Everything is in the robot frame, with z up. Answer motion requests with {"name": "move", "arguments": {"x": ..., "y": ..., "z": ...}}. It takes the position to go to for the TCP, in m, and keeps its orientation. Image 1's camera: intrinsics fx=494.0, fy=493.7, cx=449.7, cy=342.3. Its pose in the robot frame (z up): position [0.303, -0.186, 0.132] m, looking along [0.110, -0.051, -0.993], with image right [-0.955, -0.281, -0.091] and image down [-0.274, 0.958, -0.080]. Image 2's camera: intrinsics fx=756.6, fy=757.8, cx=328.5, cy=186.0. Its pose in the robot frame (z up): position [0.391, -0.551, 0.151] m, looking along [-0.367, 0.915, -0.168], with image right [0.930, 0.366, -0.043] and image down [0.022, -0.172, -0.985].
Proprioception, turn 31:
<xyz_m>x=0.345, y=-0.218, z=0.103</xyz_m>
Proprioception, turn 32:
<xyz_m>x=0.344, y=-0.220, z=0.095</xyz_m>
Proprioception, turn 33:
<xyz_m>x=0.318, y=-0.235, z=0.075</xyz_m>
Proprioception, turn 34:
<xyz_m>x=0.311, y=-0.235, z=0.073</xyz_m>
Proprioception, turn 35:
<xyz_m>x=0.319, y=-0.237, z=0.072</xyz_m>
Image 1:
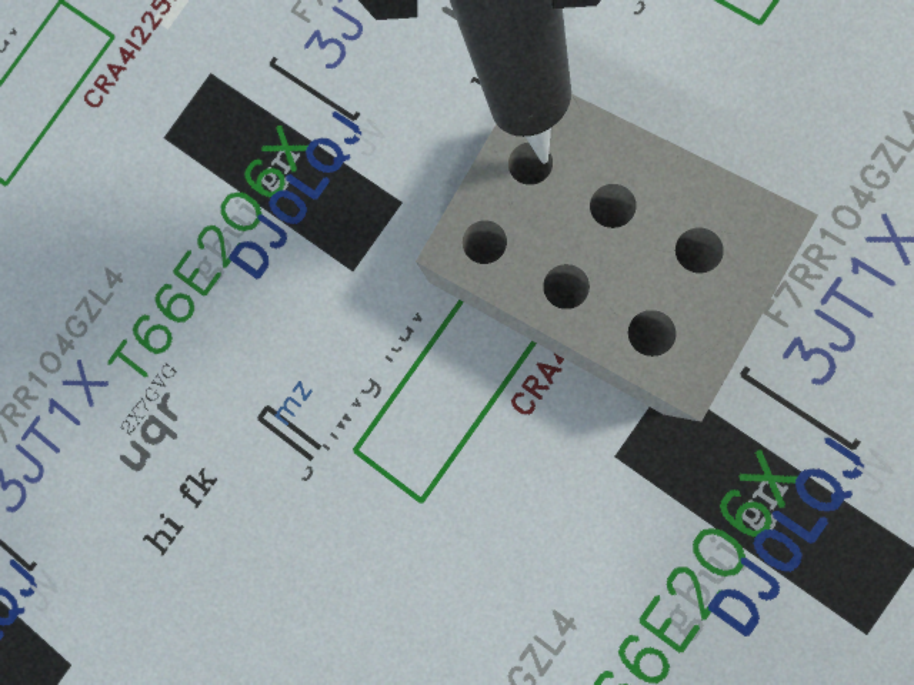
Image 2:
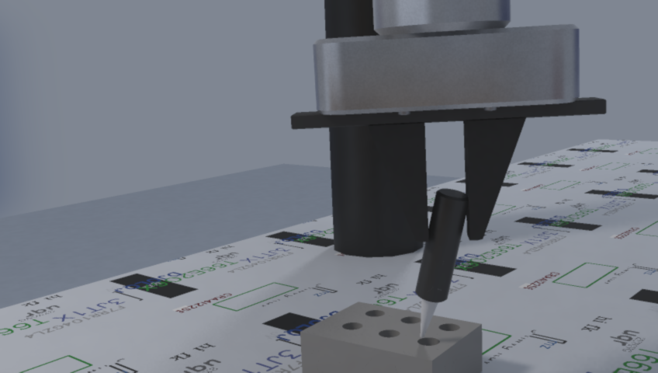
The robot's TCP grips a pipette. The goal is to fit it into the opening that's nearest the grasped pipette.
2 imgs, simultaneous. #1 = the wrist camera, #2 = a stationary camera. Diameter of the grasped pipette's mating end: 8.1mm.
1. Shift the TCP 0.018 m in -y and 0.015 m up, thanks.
{"name": "move", "arguments": {"x": 0.319, "y": -0.255, "z": 0.087}}
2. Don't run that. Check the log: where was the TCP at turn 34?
x=0.311, y=-0.235, z=0.073
